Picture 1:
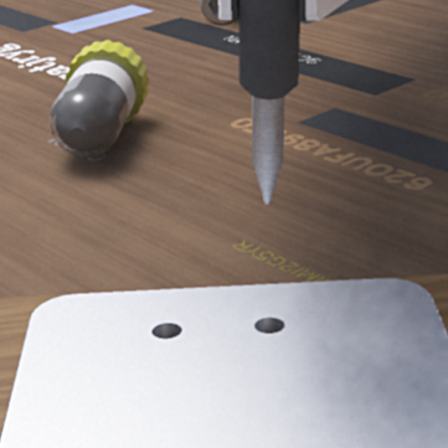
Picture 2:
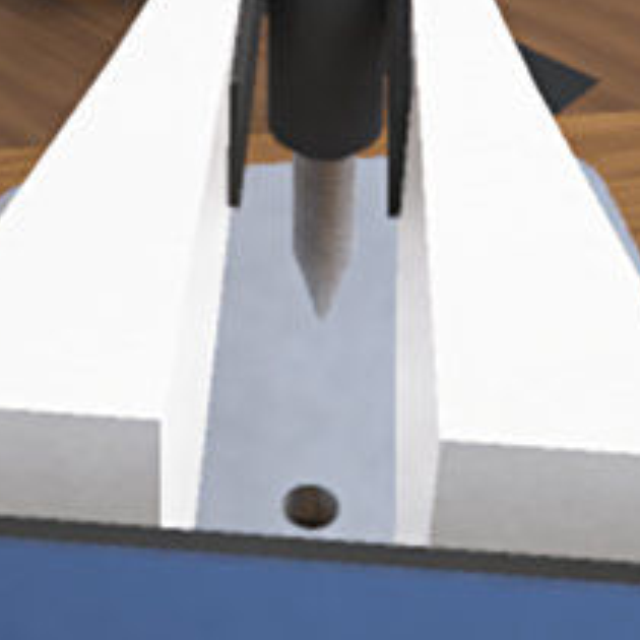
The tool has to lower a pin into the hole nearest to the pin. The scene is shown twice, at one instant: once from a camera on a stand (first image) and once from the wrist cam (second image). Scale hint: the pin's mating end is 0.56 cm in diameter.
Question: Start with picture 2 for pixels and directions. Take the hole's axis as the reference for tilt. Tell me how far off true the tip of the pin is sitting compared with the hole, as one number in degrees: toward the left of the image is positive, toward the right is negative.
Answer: -2.0°
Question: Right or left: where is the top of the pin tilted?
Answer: left
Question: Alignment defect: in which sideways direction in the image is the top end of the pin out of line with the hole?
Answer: Left
